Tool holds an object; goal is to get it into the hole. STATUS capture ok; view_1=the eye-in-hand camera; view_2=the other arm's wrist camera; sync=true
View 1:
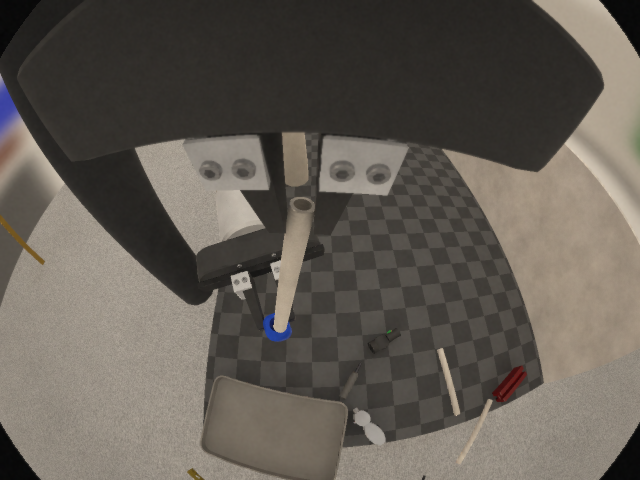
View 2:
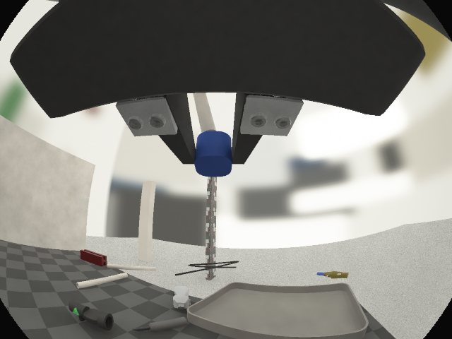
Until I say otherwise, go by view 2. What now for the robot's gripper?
Tilt the object's rear end 16° right and 11° to the far side, pivoting on its tip. Shift the object 2.5 mm right and 4.2 mm to the near side. Then slide it straight in.
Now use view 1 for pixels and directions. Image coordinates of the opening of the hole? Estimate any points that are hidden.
(276, 324)
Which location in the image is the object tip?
(280, 326)
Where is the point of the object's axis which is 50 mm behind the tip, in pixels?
(285, 296)
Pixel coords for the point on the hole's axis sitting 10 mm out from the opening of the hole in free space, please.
(274, 322)
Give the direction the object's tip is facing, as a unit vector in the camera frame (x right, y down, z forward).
[-0.21, 0.68, 0.71]
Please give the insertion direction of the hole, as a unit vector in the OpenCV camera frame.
[-0.05, 0.45, 0.89]
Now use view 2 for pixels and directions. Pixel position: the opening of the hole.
(212, 139)
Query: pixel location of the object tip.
(209, 133)
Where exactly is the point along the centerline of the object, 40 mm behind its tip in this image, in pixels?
(199, 93)
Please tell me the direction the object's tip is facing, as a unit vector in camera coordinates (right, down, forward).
[0.25, 0.93, -0.28]
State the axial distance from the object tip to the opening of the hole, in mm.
8.4 mm
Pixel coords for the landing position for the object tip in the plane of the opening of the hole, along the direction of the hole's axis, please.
(208, 143)
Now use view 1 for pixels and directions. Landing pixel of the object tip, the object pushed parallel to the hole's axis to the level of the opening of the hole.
(281, 327)
